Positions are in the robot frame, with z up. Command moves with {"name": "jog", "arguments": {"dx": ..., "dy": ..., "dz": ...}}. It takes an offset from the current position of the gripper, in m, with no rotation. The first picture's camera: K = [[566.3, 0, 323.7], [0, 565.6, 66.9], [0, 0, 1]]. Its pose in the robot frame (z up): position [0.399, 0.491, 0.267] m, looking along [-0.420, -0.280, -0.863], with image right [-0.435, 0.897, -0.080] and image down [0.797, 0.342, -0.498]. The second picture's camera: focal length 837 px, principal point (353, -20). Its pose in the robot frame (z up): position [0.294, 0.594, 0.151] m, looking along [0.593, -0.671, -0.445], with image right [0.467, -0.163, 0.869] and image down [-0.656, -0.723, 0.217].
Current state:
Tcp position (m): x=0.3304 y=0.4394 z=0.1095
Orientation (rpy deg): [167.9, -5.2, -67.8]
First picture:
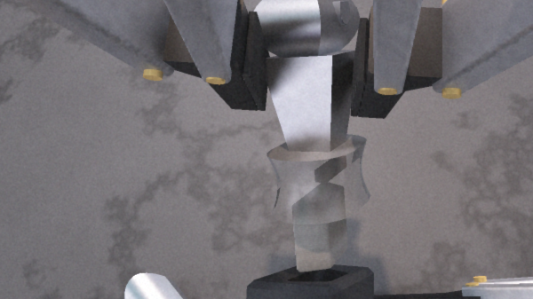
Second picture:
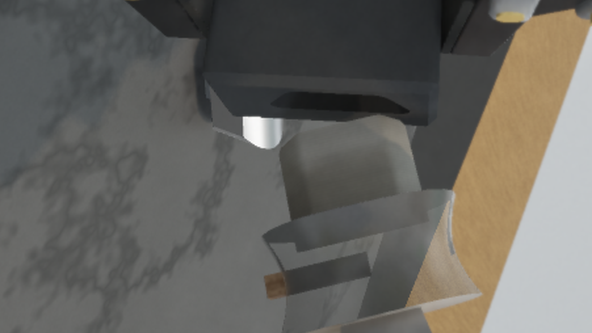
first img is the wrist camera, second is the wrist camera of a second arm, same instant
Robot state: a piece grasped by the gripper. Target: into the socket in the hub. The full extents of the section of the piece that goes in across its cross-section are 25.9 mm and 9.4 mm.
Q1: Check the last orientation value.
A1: [167.9, -5.2, -67.8]
